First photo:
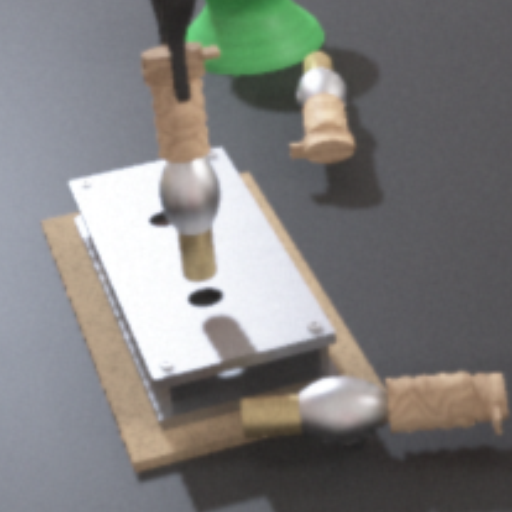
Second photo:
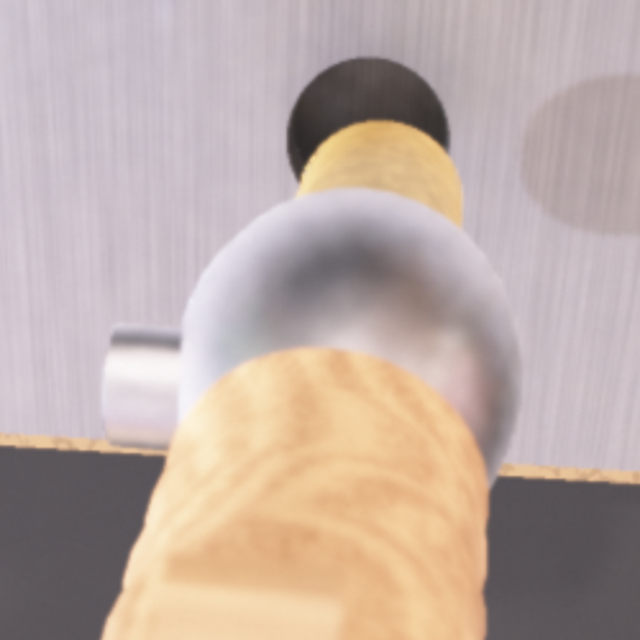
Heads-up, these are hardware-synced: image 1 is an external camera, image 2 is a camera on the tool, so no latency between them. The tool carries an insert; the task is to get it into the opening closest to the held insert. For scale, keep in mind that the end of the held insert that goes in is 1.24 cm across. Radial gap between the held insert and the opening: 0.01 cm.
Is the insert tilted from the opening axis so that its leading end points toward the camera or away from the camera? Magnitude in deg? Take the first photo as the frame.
toward, 2.5 deg

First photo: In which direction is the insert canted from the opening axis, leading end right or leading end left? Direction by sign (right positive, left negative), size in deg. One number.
-0.6

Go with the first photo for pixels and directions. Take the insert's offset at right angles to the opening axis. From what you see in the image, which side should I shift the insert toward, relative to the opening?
The right

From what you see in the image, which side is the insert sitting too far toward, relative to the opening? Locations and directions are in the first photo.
The left

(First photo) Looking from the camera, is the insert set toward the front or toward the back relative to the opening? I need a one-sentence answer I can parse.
It is set toward the front.

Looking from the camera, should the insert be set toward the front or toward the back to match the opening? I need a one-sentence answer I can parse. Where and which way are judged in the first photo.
It should be set toward the back.
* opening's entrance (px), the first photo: (205, 297)
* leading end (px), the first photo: (200, 274)
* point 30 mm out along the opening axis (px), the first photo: (194, 221)
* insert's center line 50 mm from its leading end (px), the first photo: (183, 141)
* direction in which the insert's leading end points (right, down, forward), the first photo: [0.10, 0.94, 0.34]
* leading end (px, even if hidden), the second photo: (381, 202)
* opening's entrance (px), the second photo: (368, 142)
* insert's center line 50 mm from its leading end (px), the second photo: (318, 536)
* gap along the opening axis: 10.3 mm
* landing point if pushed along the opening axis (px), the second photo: (384, 156)
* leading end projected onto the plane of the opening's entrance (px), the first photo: (203, 299)

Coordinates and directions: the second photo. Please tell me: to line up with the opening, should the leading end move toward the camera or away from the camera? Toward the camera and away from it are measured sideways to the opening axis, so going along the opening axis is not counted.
toward

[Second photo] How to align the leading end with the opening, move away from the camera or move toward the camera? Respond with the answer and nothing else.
toward
